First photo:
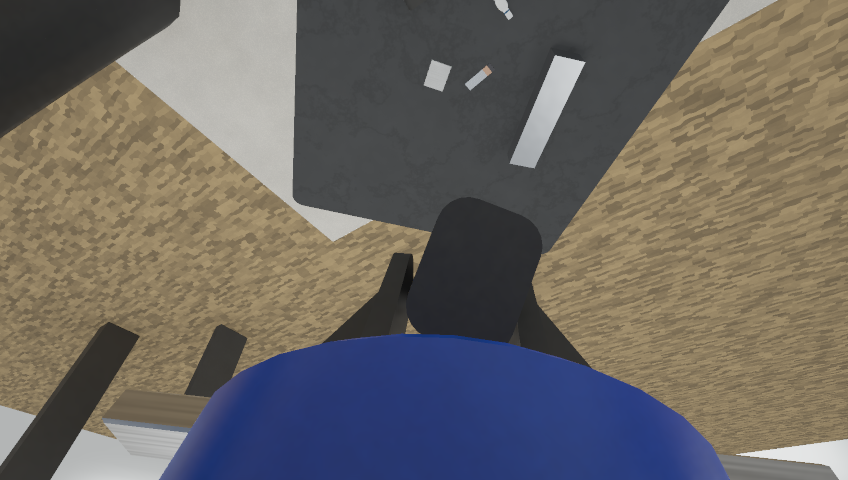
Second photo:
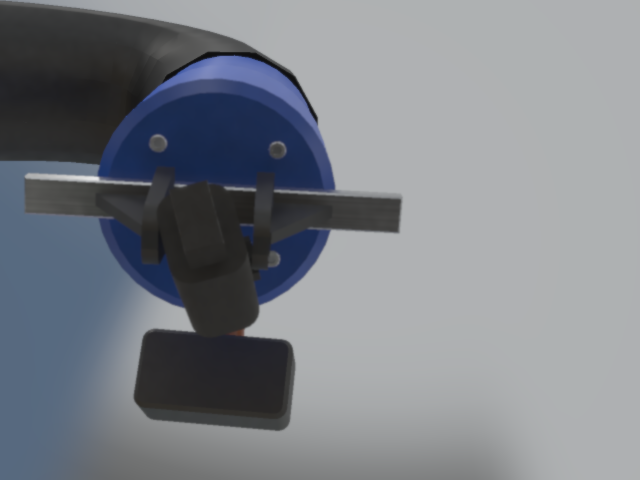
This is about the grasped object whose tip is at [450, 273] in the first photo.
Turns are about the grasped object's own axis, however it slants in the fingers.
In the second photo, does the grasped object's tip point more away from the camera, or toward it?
toward
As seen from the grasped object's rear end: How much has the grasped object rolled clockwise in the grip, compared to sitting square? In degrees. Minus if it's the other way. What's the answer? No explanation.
17
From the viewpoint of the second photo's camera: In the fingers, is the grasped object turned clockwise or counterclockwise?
counterclockwise
